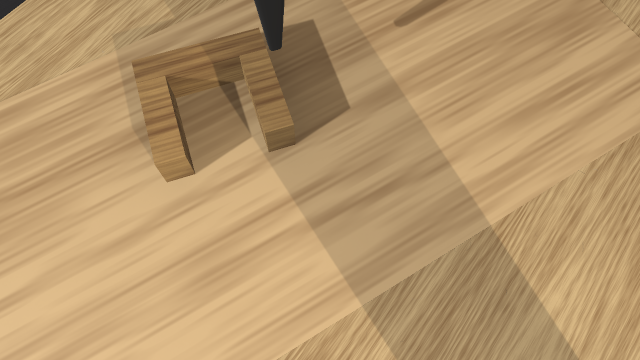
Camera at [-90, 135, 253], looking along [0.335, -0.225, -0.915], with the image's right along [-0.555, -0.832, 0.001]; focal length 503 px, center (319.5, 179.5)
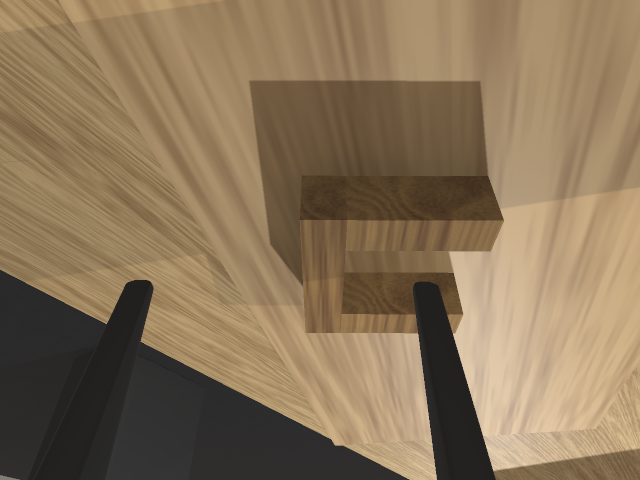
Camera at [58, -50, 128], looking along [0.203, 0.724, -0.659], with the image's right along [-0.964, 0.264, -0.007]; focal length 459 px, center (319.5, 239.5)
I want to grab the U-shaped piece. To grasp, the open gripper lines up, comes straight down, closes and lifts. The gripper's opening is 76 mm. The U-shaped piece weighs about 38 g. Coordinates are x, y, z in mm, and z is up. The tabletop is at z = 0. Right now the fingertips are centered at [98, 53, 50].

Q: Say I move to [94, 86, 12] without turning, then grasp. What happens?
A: It's held firmly, and lifts cleanly.

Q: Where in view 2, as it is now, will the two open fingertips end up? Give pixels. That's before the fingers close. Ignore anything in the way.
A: [228, 253] and [419, 254]
